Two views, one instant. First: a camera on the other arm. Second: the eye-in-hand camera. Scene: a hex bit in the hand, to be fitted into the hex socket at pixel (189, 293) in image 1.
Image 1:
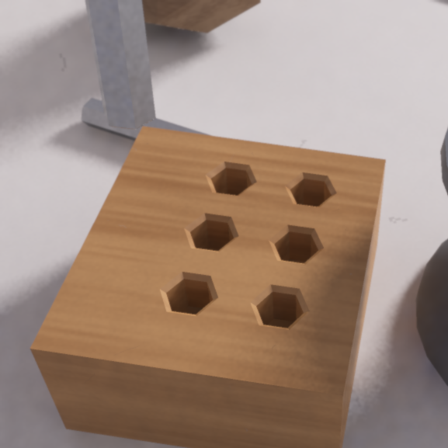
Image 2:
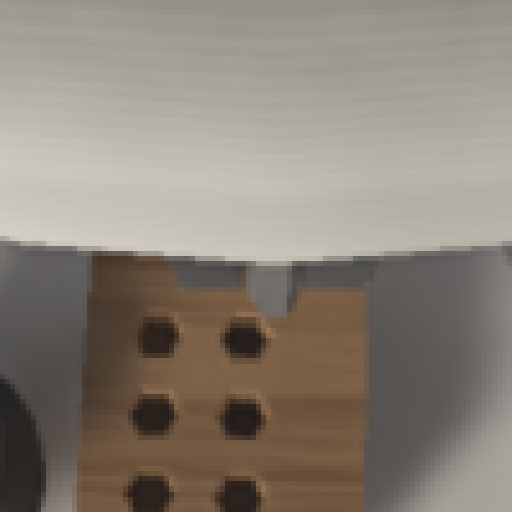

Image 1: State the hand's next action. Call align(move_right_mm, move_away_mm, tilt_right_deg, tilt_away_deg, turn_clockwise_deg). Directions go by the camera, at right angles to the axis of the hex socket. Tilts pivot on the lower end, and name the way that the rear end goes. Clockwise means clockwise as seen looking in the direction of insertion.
align(3.5, -3.8, -3, -6, 2)
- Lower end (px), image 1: [130, 117]
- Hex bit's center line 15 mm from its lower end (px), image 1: [115, 13]
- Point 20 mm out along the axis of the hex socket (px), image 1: [174, 208]
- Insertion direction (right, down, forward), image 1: [-0.06, 0.67, 0.74]
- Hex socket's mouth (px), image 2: [246, 336]
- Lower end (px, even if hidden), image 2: [274, 297]
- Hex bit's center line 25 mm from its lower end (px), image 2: [273, 267]
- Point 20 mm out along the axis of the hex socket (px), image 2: [243, 307]
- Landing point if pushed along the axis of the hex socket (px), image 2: [274, 348]
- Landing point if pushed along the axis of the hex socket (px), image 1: [163, 279]
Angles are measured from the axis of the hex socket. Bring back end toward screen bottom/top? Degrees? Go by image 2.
Toward screen top, 6°
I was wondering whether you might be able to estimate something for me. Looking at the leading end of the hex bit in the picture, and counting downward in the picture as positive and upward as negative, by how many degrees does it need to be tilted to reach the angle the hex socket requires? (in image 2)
+6°
